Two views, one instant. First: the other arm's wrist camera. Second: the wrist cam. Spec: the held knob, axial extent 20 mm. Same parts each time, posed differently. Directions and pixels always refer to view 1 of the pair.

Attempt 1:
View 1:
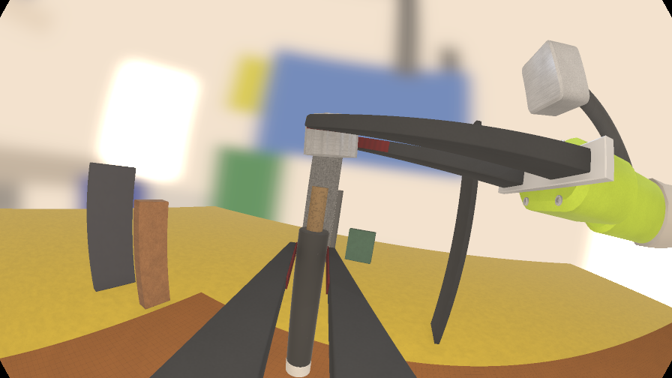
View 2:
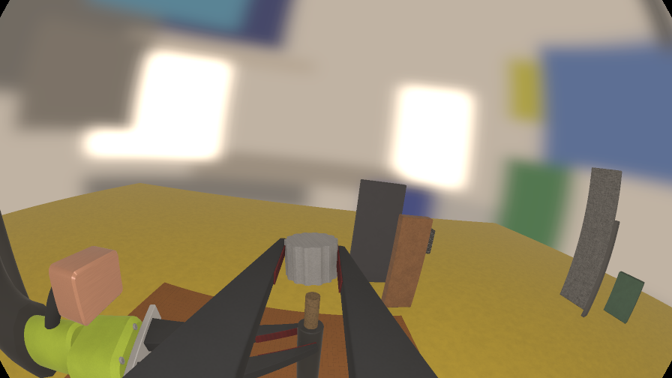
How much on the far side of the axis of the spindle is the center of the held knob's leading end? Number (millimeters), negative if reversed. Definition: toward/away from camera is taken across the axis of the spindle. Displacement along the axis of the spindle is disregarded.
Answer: -3

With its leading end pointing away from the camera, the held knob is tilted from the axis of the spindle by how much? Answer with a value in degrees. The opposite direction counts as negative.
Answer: 3.7

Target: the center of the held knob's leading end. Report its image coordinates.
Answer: x=330, y=155

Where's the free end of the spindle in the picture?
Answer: x=320, y=187

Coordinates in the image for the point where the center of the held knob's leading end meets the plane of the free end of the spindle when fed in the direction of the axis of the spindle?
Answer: x=325, y=188

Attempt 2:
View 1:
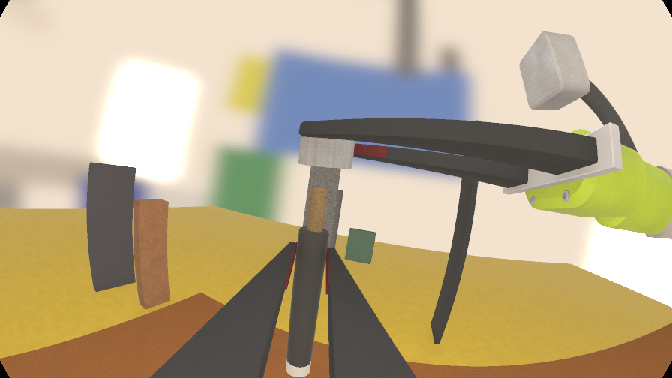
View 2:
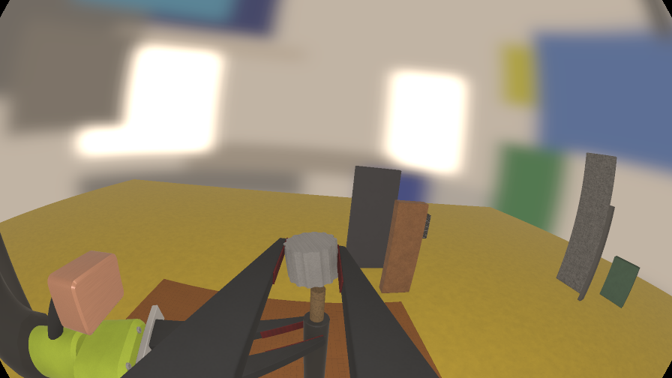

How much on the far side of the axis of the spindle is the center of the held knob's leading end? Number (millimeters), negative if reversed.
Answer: -4

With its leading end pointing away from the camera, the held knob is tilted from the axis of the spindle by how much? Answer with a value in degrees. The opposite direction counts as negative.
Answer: 7.0

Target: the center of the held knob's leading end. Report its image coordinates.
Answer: x=325, y=165

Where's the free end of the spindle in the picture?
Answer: x=320, y=187

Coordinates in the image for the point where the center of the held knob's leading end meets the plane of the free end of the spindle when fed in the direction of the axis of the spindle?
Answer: x=322, y=187

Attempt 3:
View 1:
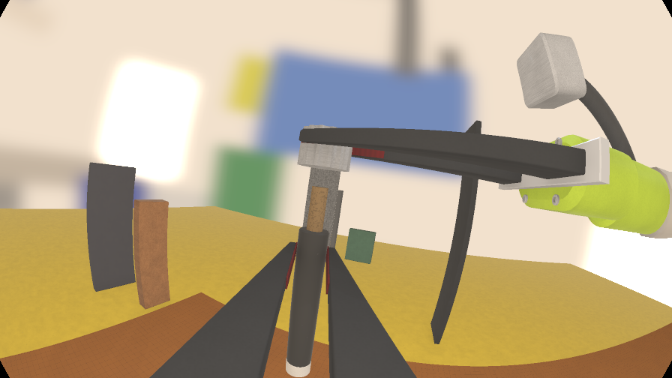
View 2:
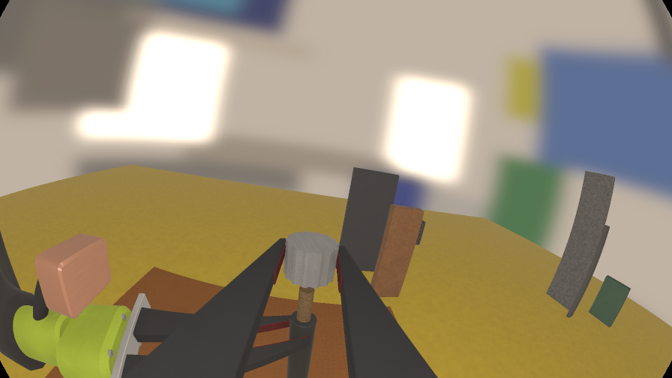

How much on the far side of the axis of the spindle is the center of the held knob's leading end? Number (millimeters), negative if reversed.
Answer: 0

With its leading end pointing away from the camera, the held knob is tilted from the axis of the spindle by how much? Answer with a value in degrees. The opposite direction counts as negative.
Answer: 0.0

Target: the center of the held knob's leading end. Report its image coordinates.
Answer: x=323, y=167

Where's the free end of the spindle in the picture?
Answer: x=320, y=187

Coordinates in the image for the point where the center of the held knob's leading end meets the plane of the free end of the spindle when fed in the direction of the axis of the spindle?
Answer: x=320, y=187

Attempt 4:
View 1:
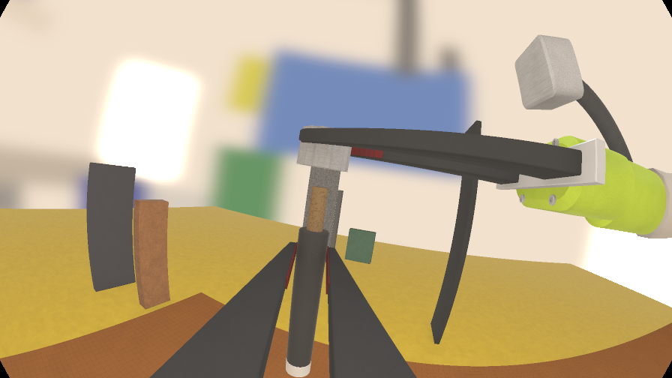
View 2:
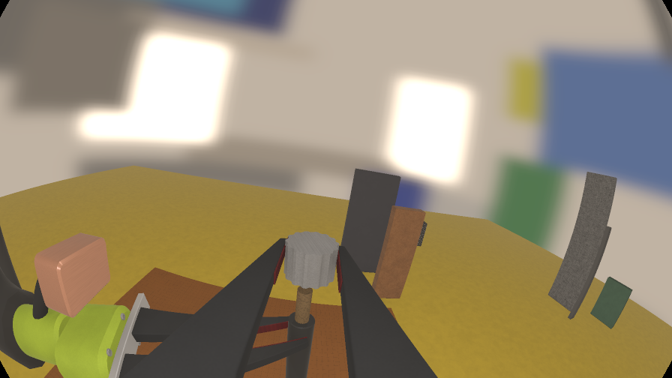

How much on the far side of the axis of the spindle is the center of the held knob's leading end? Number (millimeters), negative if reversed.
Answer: 2

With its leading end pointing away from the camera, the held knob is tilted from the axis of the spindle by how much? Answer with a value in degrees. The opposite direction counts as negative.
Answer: 2.0

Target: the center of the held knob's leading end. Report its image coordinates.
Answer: x=321, y=167

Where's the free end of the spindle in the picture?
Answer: x=320, y=187

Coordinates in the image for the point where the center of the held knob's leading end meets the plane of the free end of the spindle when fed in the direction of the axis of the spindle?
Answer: x=319, y=186
